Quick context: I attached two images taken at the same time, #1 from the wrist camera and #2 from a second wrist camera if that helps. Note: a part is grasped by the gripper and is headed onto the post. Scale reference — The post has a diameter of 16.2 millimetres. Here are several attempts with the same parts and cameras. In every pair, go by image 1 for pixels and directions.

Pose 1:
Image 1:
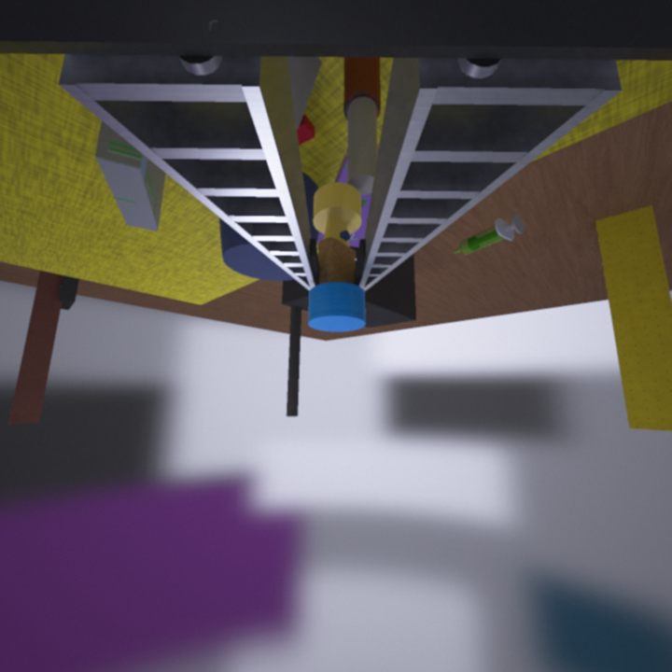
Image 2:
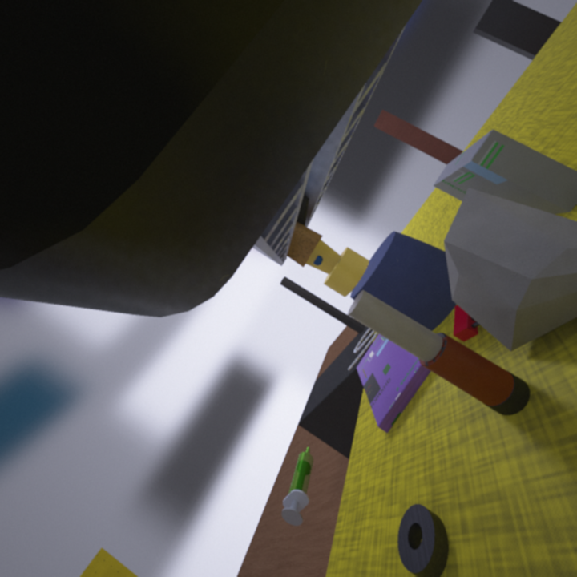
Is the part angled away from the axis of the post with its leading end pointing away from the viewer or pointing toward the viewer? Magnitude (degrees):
away, 3 degrees
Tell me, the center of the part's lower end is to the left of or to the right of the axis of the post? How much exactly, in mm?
left, 13.4 mm
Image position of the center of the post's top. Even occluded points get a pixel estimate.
(362, 185)
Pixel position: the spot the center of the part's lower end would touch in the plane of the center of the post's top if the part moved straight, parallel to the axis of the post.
(337, 189)

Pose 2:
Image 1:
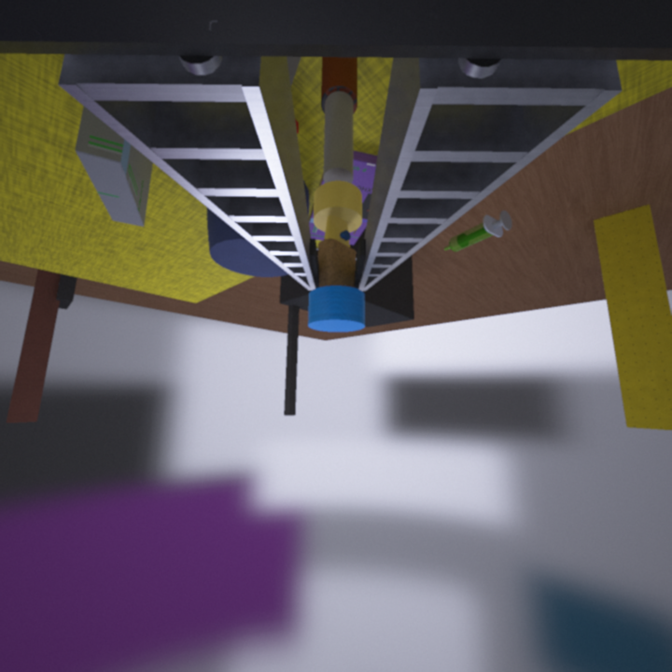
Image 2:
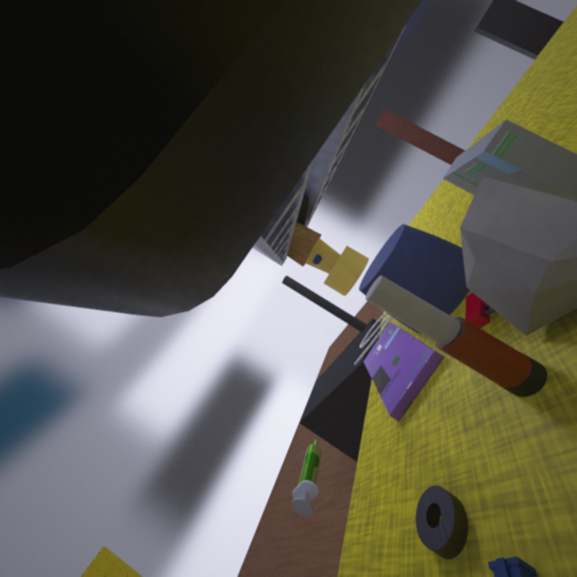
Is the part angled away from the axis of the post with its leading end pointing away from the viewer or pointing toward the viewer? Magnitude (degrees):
0 degrees
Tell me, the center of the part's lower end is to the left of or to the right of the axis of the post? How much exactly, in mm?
0.0 mm
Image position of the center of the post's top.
(338, 178)
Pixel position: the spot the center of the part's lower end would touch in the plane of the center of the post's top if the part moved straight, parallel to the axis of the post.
(338, 178)

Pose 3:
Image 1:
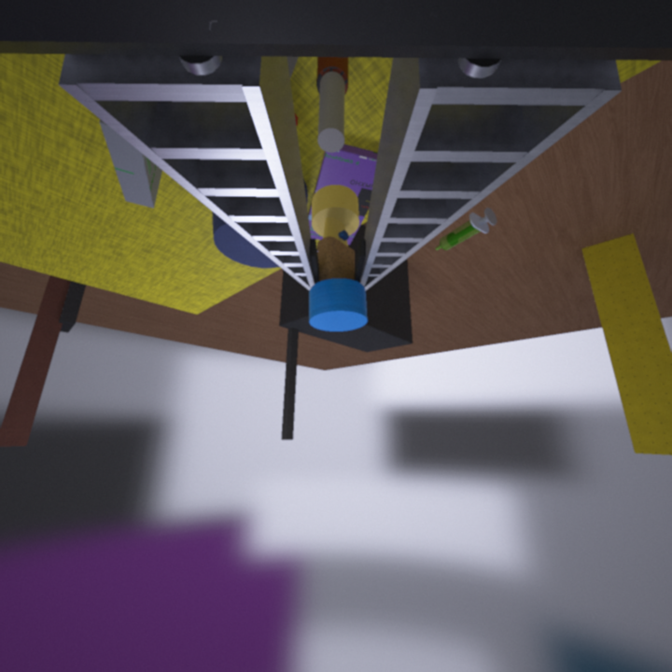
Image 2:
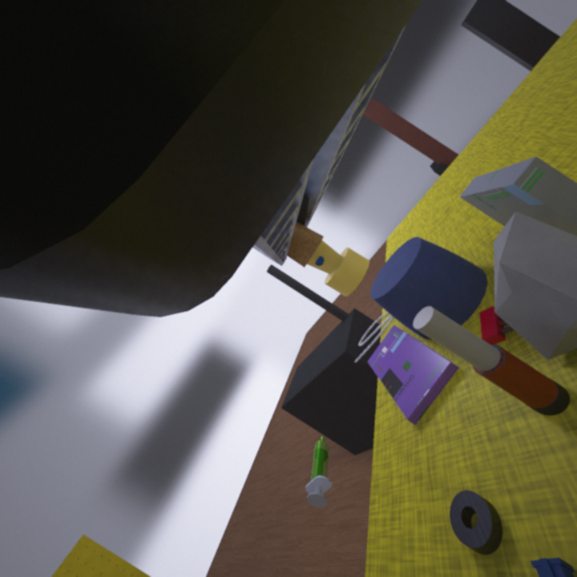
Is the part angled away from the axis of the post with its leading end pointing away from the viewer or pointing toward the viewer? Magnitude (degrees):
away, 1 degree
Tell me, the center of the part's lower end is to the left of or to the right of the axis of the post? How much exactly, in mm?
right, 2.9 mm
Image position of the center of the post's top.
(331, 140)
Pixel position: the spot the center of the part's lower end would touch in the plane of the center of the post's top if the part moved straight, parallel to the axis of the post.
(336, 136)
